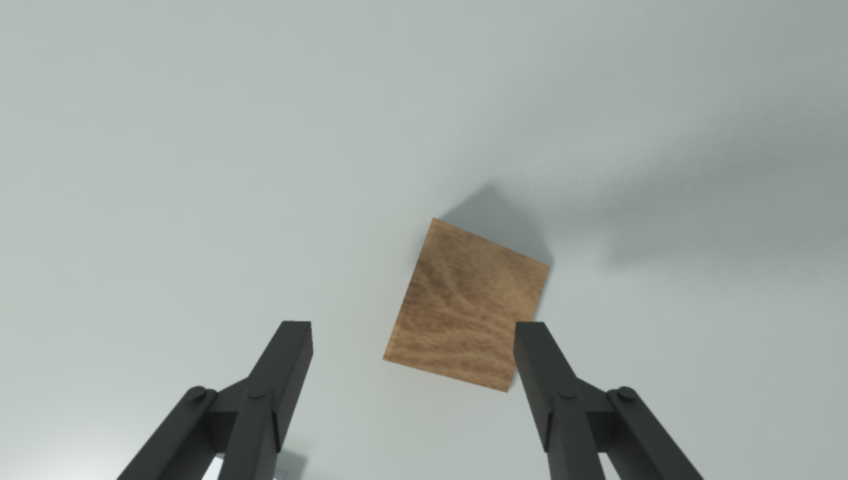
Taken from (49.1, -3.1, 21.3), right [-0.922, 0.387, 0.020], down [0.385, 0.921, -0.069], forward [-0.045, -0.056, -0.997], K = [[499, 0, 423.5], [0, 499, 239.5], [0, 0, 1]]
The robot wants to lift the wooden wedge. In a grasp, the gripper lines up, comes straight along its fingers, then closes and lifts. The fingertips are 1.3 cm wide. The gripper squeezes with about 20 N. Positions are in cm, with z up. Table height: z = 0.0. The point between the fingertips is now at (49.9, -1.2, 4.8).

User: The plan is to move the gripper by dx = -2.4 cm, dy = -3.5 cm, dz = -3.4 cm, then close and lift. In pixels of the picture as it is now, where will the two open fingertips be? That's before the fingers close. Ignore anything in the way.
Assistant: (353, 223) and (517, 224)

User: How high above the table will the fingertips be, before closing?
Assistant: 1.3 cm

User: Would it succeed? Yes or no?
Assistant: No
